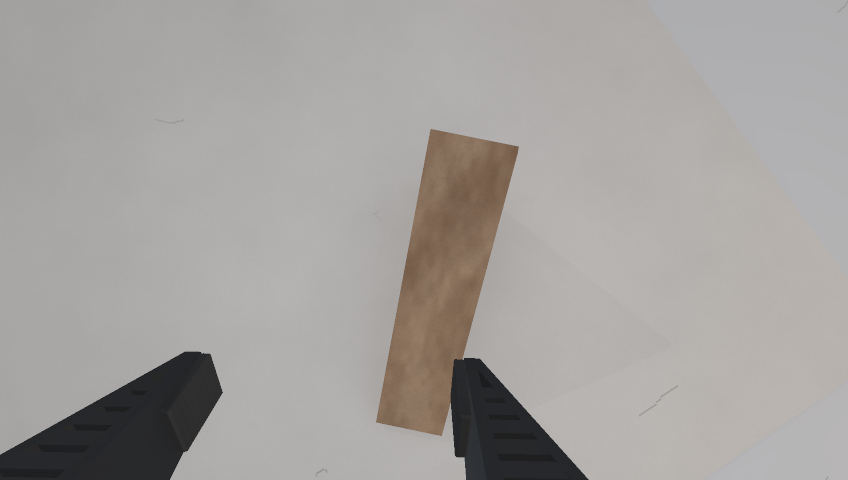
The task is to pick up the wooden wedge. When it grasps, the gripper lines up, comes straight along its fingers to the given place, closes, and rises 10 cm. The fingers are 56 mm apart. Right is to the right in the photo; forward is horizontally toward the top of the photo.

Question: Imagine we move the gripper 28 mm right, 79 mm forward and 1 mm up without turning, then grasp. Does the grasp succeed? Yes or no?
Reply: No

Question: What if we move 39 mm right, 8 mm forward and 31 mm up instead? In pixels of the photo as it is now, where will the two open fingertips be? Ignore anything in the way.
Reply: (361, 360) and (708, 368)
